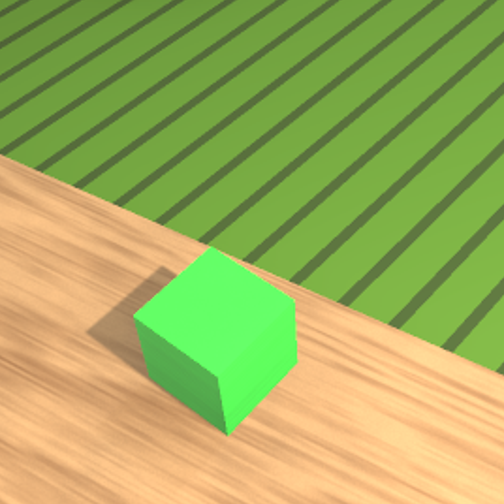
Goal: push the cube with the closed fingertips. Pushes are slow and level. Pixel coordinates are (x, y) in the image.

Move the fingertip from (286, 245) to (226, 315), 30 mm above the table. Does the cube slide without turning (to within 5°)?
Yes.
